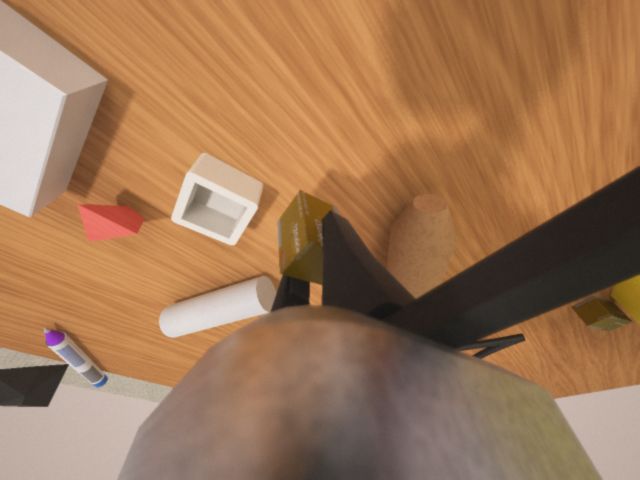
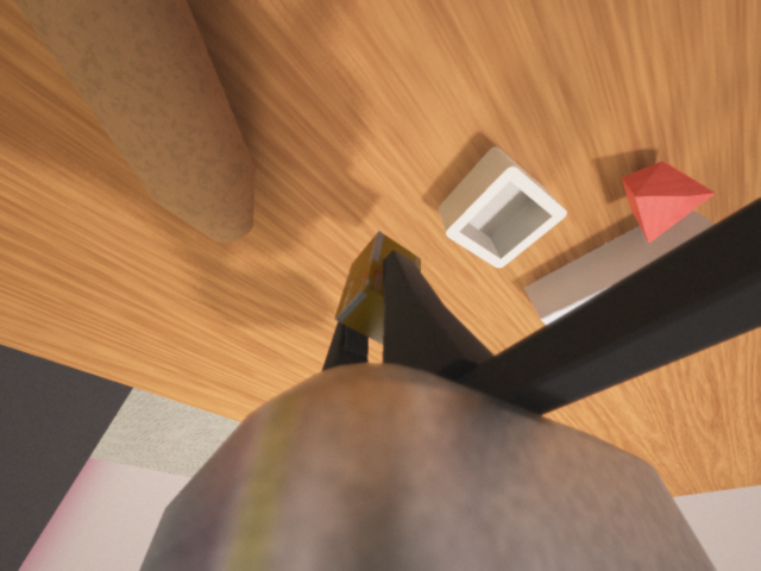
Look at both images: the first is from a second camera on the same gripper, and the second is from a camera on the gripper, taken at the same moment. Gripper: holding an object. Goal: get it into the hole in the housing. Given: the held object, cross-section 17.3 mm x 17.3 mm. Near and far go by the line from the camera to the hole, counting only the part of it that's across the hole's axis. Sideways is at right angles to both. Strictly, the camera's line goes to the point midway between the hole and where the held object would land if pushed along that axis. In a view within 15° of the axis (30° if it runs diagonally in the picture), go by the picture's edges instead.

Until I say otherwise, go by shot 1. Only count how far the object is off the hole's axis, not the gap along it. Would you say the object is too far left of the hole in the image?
No
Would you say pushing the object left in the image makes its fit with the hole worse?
No
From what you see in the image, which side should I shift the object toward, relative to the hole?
The left
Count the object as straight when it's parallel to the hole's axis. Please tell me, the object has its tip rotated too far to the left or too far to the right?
Too far to the left.
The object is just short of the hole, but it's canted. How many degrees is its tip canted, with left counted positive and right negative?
+8°
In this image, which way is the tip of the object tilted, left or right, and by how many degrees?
Left, 8 degrees
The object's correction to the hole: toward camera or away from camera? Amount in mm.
Away from camera, 22.7 mm.
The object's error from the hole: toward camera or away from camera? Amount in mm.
Toward camera, 22.7 mm.
